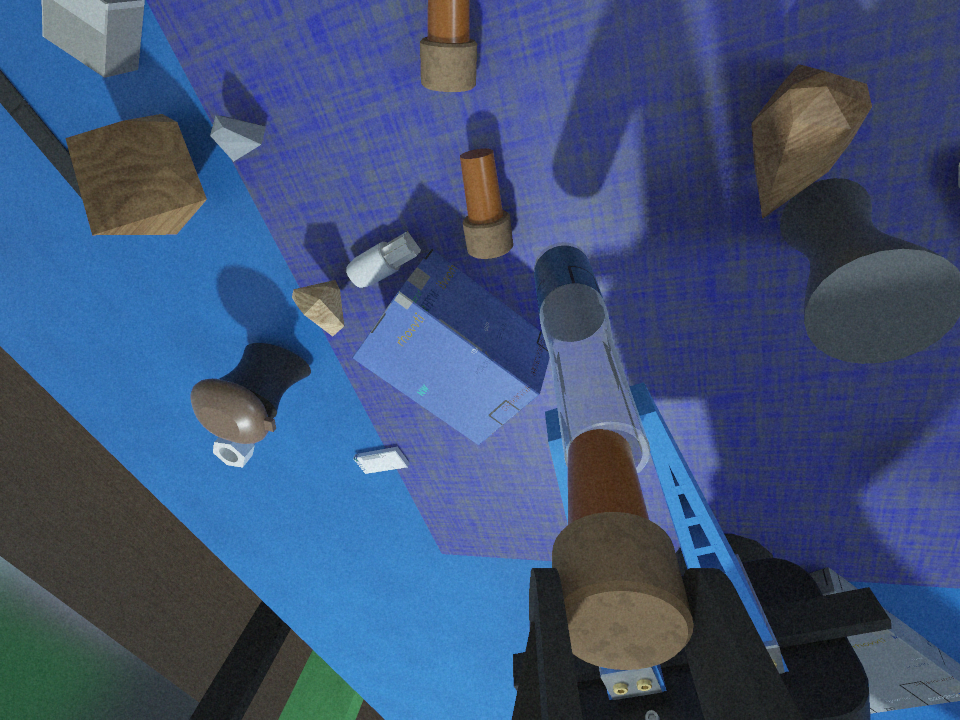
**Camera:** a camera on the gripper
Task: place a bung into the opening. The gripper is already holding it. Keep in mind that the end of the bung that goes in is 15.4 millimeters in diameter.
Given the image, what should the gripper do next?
Swing the bung's back end 3° right and 4° away from the camera, pivoting on its leading end. Move the bung 1.7 mm right and 1.7 mm away from the camera. Then push it straight in.
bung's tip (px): (599, 454)
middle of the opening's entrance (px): (607, 456)
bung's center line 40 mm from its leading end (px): (619, 612)
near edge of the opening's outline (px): (601, 430)
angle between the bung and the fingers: 8°
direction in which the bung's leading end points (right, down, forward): [0.11, -0.49, 0.87]

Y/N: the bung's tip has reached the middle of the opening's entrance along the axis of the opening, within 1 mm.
yes
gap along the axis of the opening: 0.8 mm
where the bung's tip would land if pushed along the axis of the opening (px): (598, 452)
